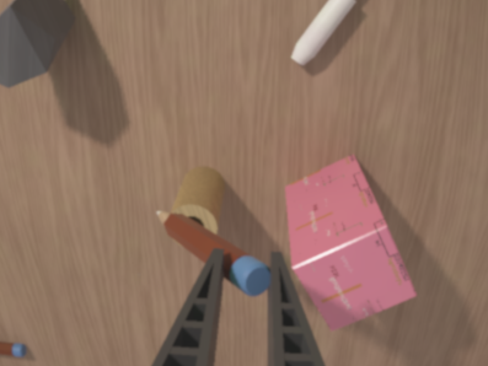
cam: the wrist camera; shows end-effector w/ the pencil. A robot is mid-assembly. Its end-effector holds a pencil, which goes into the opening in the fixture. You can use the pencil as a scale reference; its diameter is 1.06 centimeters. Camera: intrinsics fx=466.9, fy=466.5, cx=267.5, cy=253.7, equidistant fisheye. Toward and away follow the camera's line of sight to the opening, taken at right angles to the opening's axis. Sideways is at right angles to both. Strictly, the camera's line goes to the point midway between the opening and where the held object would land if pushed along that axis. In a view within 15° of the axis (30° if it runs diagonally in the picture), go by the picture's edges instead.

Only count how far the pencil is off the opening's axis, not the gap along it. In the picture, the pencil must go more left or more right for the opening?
More right

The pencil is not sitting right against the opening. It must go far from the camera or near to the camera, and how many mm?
Far from the camera, by 6 mm.

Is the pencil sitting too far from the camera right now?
No

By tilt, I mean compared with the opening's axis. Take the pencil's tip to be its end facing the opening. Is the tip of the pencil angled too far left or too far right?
Too far left

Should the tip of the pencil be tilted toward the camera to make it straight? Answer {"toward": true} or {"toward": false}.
{"toward": true}

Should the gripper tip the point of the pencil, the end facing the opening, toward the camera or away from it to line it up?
Toward the camera

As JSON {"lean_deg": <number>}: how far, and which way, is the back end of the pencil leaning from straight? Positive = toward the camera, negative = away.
{"lean_deg": 23}
